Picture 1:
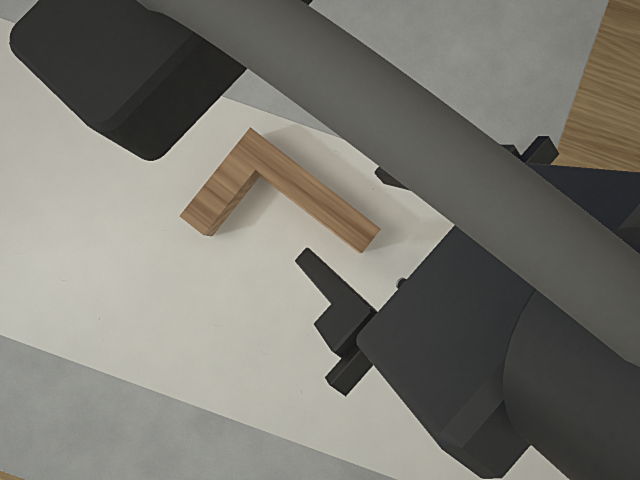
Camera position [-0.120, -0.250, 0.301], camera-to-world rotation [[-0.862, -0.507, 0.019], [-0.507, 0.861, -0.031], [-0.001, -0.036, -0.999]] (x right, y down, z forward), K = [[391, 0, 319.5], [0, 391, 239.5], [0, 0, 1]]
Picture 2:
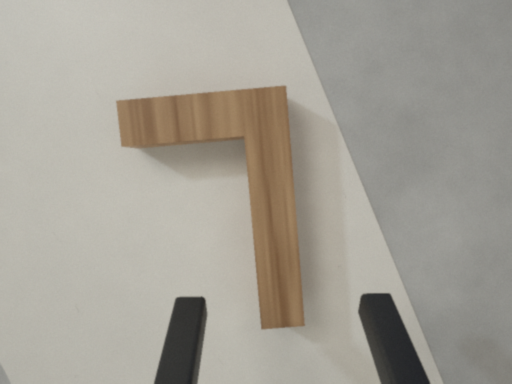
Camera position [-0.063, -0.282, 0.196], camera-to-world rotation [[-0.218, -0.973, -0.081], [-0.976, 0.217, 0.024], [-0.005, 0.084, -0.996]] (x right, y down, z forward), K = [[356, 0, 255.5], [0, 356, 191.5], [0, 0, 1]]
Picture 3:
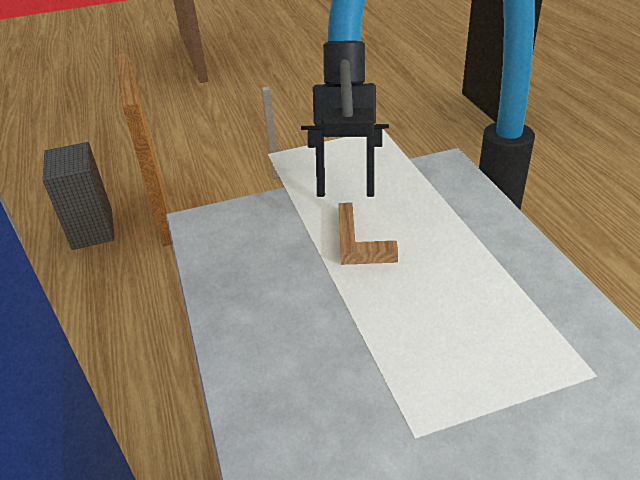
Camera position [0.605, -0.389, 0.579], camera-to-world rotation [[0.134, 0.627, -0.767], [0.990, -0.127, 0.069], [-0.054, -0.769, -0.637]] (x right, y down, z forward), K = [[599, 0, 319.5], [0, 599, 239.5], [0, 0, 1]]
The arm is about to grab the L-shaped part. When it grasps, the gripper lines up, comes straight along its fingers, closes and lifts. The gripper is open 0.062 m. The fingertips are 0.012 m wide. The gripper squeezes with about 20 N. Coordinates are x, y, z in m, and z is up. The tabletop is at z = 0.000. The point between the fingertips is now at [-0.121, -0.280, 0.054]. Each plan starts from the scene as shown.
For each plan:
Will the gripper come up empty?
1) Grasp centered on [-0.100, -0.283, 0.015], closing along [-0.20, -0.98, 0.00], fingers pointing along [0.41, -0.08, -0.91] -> No
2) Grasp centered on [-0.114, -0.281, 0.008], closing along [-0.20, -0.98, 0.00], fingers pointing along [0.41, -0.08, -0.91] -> No
